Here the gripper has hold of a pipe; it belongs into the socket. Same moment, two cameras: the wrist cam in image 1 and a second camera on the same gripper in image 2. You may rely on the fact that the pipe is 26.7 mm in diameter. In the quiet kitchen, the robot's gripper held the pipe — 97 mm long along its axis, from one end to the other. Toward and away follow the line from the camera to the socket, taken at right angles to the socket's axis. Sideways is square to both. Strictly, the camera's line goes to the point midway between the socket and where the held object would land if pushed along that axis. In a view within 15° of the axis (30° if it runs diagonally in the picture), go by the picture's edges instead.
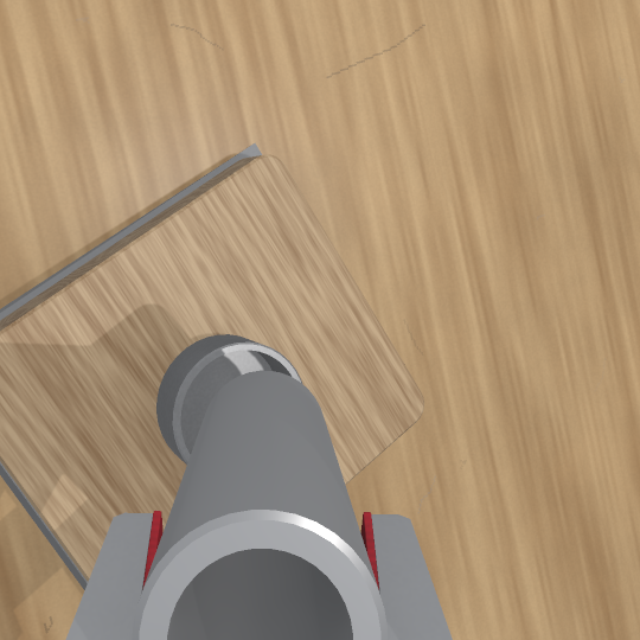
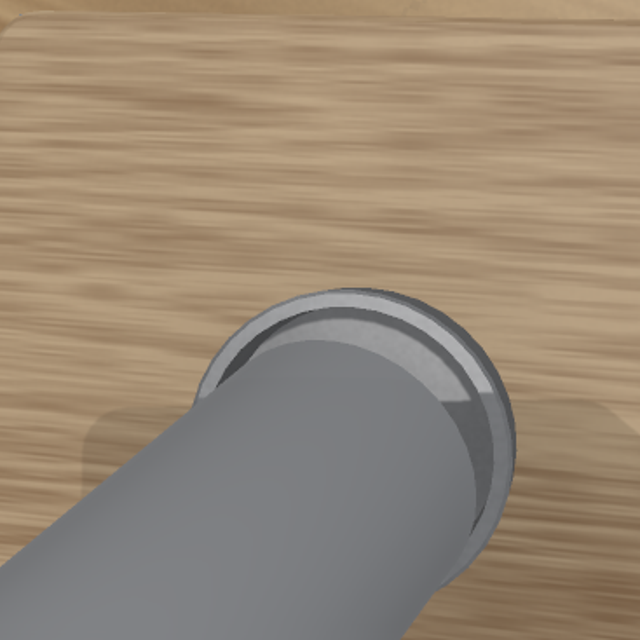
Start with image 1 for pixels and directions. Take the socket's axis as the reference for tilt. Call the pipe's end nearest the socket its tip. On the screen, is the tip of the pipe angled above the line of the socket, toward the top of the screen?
Yes

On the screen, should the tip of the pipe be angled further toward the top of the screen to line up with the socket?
No

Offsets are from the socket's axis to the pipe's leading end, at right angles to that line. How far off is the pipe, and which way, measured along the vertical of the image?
1.0 mm toward the bottom

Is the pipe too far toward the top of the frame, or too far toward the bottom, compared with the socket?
Too far toward the bottom

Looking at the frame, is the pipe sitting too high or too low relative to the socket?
Too low

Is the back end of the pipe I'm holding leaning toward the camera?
Yes.
